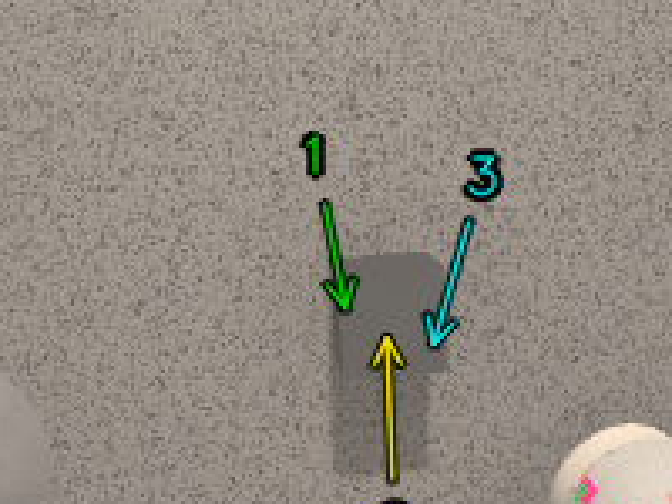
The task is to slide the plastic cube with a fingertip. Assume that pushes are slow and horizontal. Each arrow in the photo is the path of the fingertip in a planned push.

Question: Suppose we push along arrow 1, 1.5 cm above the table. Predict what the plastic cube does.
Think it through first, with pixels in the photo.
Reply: The push goes from (324, 203) to (345, 308).
In the photo, it goes mostly down.
The center of mass is at (387, 312).
The push's line passes left of the center of mass.
Pushing down, left of the center of mass, turns it counterclockwise.
Answer: It slides, and turns counterclockwise by about 20° (seen from above).
